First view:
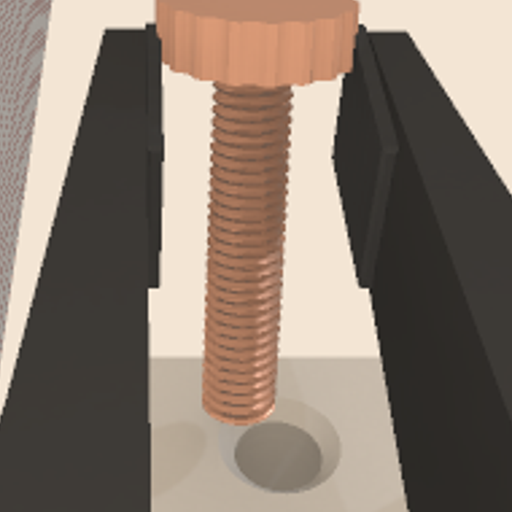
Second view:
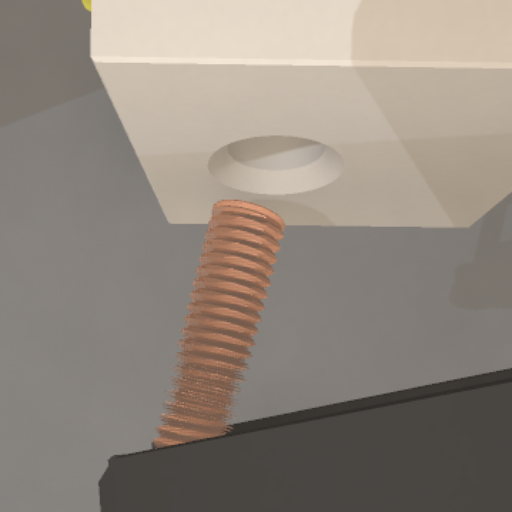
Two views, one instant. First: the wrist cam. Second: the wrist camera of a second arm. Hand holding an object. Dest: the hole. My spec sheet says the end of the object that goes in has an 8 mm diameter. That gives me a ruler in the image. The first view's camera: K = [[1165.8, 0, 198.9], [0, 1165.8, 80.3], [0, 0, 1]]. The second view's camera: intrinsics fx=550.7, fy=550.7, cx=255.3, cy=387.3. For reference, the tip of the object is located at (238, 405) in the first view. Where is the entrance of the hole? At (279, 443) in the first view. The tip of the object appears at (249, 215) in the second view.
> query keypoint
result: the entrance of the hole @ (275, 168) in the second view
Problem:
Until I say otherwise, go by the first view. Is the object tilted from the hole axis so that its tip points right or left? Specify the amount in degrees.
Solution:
2 degrees right
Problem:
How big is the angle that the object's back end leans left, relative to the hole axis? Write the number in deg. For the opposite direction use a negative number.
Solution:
+2
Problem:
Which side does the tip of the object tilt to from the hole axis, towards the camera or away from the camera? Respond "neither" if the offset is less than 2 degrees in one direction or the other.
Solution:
towards
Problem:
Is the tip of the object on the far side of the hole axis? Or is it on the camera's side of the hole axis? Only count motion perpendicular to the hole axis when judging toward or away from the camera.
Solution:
far side
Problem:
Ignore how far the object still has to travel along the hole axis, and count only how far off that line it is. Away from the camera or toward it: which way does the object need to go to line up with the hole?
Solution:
toward
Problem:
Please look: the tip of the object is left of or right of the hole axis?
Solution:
left
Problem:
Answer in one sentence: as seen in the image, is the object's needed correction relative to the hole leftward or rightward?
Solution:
Its needed correction is rightward.
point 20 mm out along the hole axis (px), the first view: (294, 299)
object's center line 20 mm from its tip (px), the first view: (246, 232)
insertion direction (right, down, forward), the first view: [-0.04, 0.86, 0.52]
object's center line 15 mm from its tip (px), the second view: (213, 355)
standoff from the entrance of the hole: 3 mm
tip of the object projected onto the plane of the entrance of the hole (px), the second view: (250, 186)
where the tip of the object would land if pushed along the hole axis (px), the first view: (236, 425)
